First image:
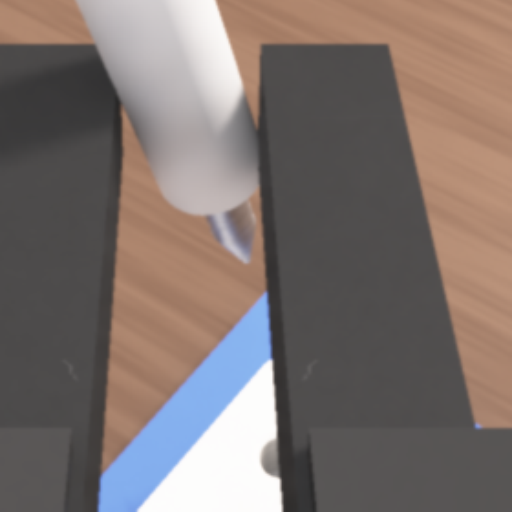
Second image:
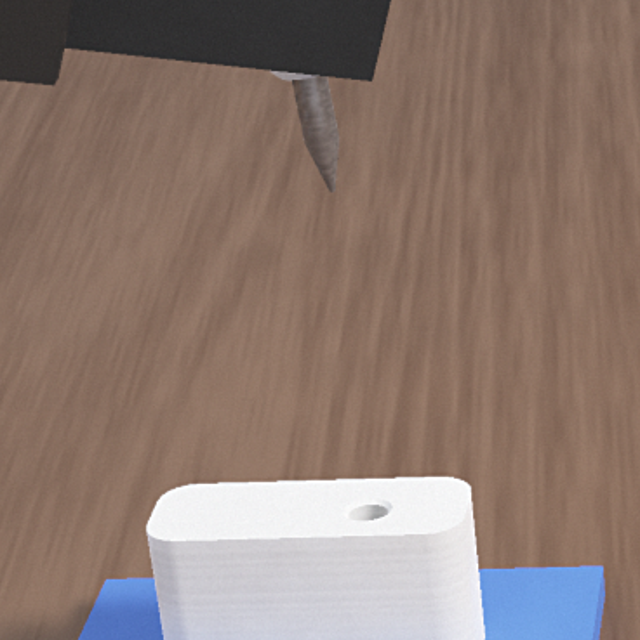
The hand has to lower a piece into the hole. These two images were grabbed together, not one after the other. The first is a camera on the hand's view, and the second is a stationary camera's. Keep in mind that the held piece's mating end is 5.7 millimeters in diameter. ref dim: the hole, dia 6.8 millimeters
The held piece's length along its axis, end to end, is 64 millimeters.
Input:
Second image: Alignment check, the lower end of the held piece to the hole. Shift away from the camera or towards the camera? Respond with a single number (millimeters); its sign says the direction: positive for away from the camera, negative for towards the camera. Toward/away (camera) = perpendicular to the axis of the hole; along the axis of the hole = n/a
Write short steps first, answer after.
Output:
The second image: tip at (332, 191), hole at (367, 509)
The first image: tip at (247, 260), hole at (280, 456)
Let g be the gap along the axis, d the offset away from the second image's camera, and s the offset to the right in the second image
s ≈ 0.3 mm
In the second image it looks 51.5 mm out along the axis: 0.89 g + 0.45 d = 51.5
In the first image it looks -2.9 mm across the axis (right is positive): -0.87 d + 0.49 s = -2.9
Solving: g = 56.1 mm, d = 3.5 mm
Answer: -3.5

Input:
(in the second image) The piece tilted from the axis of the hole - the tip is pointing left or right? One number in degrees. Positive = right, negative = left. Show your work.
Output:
Tip at (332, 191)
10 mm back along its center line: (320, 131)
If it were straight, that would be at (325, 132)
The difference has a component of 5.2 px left
At about 6.31 px/mm, that's 5.2 / 6.31 = 0.8 mm
Its rear end leans asin(0.8 / 10) = 5° that way, so its tip points right
Answer: 5

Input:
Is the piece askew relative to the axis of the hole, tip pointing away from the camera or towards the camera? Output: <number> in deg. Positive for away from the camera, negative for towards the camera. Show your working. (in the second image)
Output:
Tip at (332, 191)
10 mm back along its center line: (320, 131)
If it were straight, that would be at (325, 132)
The difference has a component of 2.7 px away from the camera
At about 2.05 px/mm, that's 2.7 / 2.05 = 1.3 mm
Its rear end leans asin(1.3 / 10) = 7° that way, so its tip points towards the camera
Answer: -7

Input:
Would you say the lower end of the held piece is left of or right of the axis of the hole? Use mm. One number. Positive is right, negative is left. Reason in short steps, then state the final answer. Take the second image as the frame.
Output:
Tip at (332, 191), hole at (367, 509)
Gap along the axis ≈ 55.7 mm
Pushed straight in, it lands at (368, 500)
Its miss has a component of 1.9 px right
Scale that way ≈ 5.95 px/mm
Offset = 1.9 / 5.95 = 0.3 mm
Answer: 0.3
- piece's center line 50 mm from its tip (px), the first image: (151, 11)
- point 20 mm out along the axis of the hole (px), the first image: (277, 399)
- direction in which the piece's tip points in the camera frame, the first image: [0.22, 0.60, 0.77]
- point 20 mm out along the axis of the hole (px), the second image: (355, 402)
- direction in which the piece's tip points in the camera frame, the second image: [0.16, 0.93, 0.34]
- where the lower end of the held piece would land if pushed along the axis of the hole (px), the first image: (260, 444)

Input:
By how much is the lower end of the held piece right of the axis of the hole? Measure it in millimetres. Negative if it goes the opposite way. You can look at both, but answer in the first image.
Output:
-2.9
